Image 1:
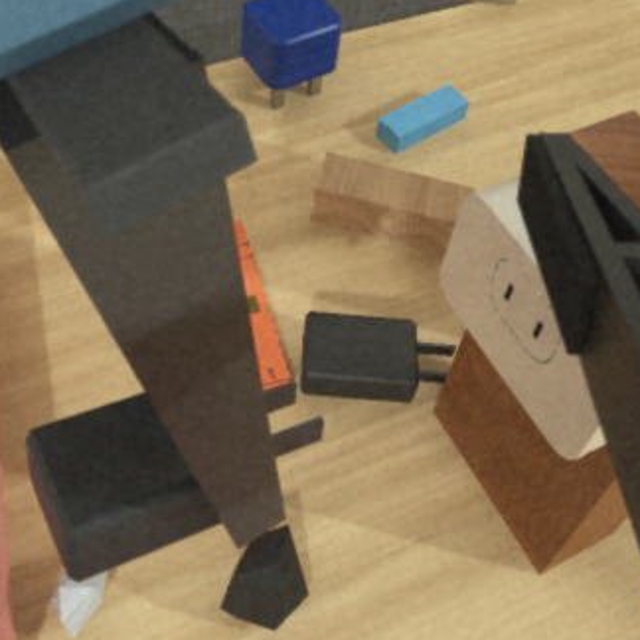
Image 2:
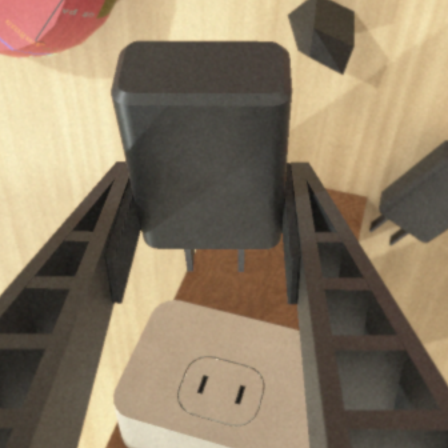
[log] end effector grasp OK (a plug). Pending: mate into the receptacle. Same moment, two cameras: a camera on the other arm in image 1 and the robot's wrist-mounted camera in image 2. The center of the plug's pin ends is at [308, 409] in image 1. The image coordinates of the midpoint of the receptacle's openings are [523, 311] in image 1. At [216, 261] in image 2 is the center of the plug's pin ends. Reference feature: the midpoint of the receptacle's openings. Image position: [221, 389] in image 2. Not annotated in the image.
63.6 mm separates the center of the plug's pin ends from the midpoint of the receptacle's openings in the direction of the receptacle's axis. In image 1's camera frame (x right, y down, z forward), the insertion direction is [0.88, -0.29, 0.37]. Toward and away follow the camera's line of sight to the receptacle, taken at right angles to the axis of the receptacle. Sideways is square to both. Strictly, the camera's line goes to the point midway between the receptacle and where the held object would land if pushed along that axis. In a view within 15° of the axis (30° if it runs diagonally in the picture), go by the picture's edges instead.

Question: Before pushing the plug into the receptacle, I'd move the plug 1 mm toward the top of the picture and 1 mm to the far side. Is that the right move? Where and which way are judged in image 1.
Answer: Not yet. Tilt the plug's tail end 3° toward the bottom of the picture and 6° to the far side, pivoting on its tip. Turn it 16° clockwise, as seen from its tail end. Then make that move, and slide it straight in.
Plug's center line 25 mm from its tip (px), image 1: [210, 445]
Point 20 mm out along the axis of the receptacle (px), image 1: [459, 338]
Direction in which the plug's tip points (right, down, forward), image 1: [0.87, -0.20, 0.45]
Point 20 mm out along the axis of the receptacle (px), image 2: [221, 356]
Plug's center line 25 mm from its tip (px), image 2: [211, 198]
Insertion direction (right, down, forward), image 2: [-0.03, 0.73, 0.68]
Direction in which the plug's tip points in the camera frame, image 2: [0.00, 0.65, 0.76]
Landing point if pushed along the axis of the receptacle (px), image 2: [218, 389]
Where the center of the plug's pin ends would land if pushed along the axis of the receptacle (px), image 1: [525, 314]

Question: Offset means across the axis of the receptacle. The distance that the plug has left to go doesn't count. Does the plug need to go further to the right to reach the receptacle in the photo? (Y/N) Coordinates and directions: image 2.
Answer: Y

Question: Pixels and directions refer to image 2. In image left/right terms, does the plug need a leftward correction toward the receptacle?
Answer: No
